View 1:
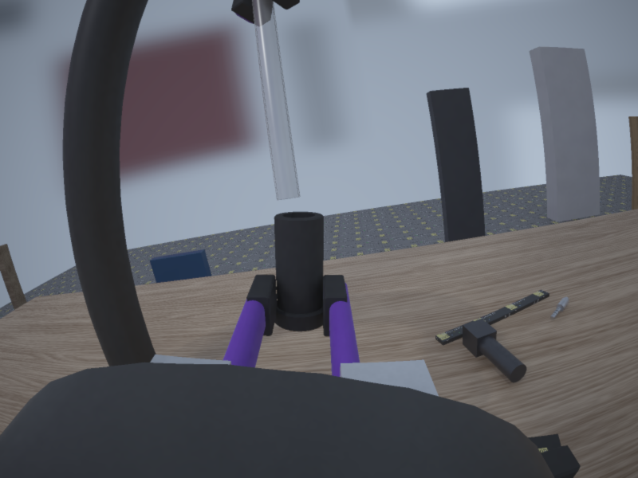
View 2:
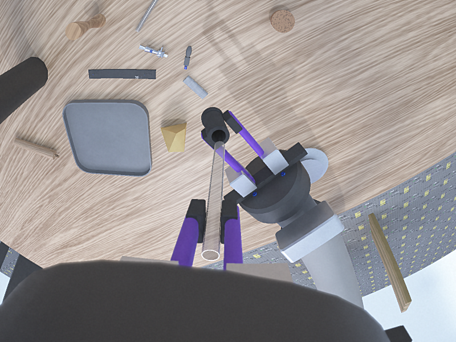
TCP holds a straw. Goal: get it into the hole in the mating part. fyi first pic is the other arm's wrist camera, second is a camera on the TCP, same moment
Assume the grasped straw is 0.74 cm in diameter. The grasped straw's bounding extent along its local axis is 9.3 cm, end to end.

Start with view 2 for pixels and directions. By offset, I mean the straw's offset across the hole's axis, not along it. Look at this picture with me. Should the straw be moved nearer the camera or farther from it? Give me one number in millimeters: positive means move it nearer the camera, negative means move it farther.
+4.4 mm
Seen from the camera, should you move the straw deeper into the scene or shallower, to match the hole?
Shallower
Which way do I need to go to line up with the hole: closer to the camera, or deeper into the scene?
Closer to the camera.
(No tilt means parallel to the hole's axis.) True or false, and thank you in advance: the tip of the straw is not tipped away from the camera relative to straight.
False
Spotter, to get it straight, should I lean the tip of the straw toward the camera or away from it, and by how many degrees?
Toward the camera, 4°
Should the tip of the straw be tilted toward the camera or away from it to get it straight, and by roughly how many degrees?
Toward the camera, 4°
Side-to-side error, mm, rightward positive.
-1.4 mm
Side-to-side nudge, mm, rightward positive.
1.4 mm
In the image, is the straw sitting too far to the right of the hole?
No
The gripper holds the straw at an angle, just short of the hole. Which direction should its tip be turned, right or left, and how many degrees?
Left, 10 degrees
